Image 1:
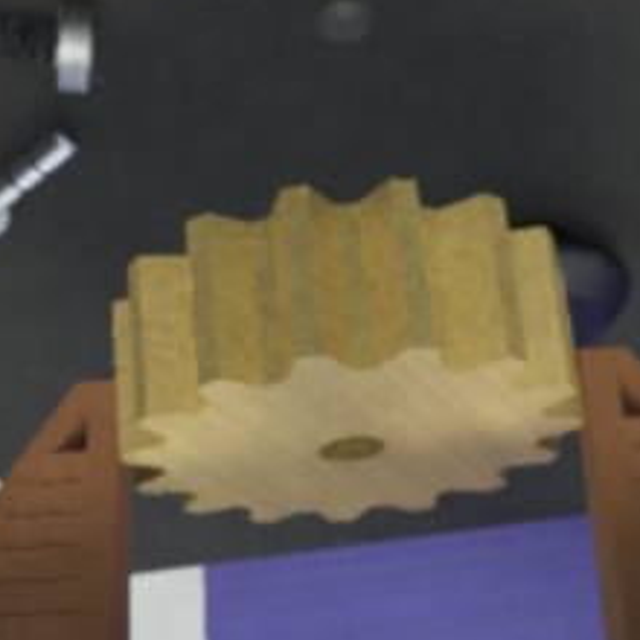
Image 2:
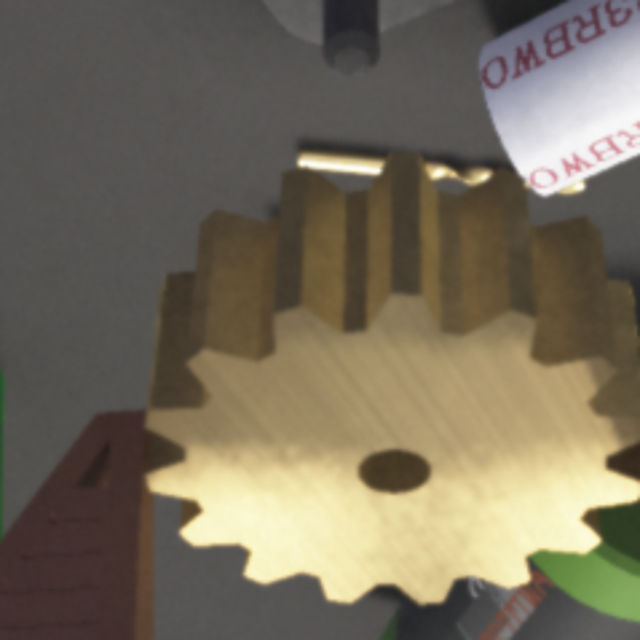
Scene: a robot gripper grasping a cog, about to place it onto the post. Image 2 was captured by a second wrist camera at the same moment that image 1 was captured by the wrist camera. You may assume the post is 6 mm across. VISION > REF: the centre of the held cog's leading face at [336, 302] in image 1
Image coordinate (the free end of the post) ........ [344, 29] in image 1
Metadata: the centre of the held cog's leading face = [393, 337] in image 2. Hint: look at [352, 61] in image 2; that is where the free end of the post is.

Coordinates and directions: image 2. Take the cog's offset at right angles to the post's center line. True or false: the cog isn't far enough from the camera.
False
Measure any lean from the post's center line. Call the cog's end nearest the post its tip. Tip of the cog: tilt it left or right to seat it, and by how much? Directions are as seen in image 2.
Left by 2°
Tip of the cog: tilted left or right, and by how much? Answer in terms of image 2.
Right by 2°
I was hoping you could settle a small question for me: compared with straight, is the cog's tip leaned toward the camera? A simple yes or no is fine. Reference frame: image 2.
No
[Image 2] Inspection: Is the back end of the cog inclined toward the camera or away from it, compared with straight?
The back end is inclined 5° toward the camera.
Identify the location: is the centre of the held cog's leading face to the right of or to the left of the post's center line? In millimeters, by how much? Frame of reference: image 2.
right, 3.1 mm
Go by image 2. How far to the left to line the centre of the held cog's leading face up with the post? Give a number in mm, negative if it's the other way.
3.1
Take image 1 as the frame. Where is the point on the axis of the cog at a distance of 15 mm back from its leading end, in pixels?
[352, 445]
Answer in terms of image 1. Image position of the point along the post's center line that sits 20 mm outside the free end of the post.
[357, 181]
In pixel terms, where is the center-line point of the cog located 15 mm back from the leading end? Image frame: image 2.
[394, 468]
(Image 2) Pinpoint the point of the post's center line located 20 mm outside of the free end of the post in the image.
[356, 209]
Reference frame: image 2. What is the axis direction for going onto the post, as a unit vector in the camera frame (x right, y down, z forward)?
[-0.01, -0.88, 0.47]
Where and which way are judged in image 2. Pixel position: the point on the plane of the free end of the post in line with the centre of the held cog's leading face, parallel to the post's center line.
[382, 66]
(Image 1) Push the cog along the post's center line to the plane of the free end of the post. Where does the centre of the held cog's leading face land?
[315, 26]
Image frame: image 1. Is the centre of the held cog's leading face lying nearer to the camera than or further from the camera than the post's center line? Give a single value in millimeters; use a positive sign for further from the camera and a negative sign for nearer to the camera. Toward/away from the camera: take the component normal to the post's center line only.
-1.0
